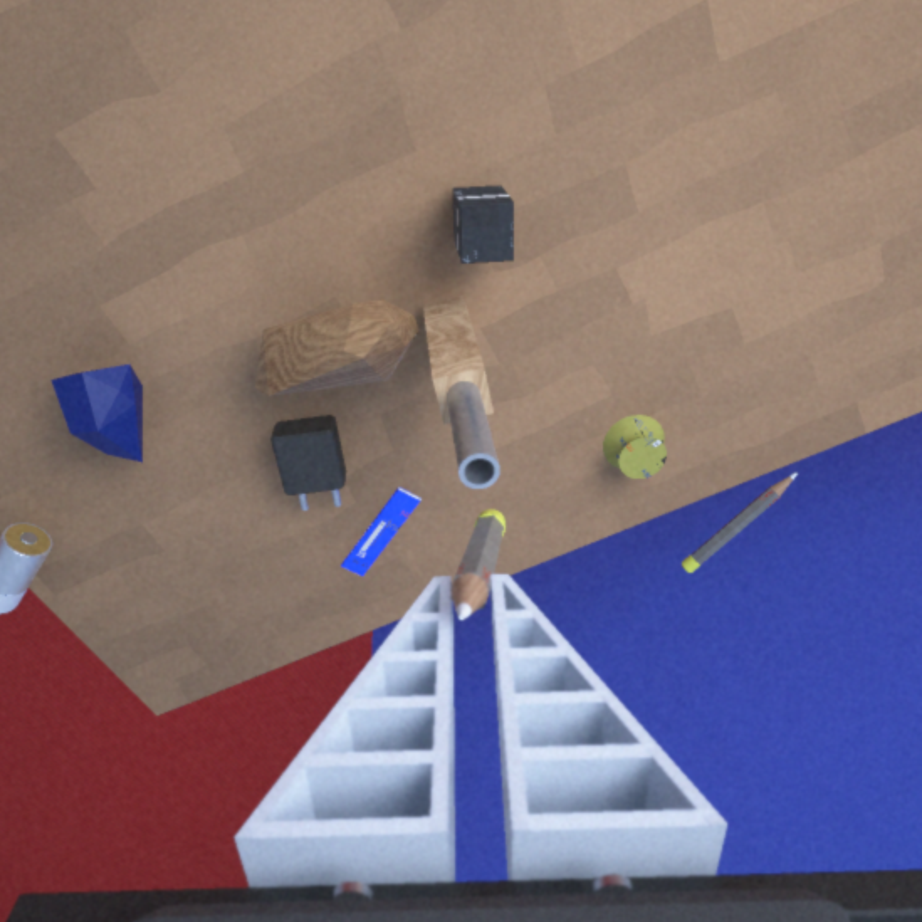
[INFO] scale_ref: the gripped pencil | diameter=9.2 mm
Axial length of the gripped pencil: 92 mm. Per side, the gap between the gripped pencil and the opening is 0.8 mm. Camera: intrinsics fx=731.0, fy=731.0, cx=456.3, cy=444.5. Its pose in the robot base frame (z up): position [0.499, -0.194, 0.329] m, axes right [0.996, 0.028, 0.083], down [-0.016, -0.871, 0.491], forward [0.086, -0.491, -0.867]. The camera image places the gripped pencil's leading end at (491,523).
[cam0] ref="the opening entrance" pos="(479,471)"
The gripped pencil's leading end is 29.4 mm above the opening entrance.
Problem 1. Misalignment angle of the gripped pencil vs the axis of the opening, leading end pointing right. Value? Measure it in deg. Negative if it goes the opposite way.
6
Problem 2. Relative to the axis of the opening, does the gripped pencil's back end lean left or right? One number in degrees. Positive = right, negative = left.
-6
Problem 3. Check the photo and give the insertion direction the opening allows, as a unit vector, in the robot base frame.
[0.00, 0.00, -1.00]
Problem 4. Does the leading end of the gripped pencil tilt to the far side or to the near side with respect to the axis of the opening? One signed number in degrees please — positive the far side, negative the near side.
26
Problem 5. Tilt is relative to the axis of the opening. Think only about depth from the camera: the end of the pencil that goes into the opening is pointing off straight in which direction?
Away from the camera
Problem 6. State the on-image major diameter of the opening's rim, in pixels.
31
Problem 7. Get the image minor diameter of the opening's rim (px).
26
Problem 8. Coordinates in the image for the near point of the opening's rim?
(476,458)
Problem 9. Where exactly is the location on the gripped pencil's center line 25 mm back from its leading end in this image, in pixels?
(485,540)
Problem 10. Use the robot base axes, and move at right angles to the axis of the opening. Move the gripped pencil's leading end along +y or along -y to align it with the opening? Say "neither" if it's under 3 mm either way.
neither
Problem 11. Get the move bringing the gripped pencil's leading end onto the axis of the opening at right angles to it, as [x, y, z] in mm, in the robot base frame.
[-0.4, 0.8, 0.0]
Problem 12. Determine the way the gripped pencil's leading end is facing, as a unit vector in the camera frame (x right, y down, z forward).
[0.11, -0.09, 0.99]
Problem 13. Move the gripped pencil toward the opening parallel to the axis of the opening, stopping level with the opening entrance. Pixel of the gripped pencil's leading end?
(480,473)
